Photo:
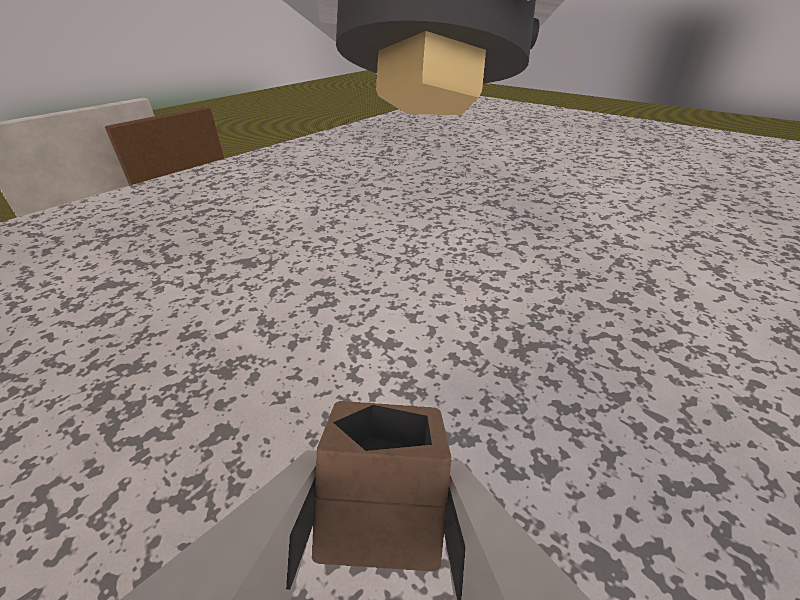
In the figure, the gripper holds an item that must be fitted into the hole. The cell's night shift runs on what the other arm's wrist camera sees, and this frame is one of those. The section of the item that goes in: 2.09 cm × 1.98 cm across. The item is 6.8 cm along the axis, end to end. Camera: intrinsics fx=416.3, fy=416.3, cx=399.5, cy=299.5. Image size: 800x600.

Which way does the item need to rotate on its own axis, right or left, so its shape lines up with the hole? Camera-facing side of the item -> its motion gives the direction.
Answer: left

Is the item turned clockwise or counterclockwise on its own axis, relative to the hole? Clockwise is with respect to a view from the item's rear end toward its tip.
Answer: counterclockwise

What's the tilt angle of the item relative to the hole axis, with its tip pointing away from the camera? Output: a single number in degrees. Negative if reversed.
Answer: 0.0

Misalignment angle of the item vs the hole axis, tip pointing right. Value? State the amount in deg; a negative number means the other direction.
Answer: 0.0

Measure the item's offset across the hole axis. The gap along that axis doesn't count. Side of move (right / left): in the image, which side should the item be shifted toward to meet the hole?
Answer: Left

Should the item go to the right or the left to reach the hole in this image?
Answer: The left

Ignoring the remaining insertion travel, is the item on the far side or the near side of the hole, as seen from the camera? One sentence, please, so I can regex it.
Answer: It is on the far side.

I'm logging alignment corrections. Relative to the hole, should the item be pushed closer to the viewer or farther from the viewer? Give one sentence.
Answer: It should be pushed closer to the viewer.
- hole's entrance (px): (386, 426)
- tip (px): (429, 102)
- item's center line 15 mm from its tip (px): (435, 22)
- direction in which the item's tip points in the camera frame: [-0.07, 0.99, 0.15]
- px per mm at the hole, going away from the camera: 2.1
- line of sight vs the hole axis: 64.4°
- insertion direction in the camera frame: [-0.07, 0.99, 0.15]
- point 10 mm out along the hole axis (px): (389, 382)
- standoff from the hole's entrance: 68.1 mm
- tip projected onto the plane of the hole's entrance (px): (404, 418)
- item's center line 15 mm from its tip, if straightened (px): (435, 22)
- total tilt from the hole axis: 0.0°
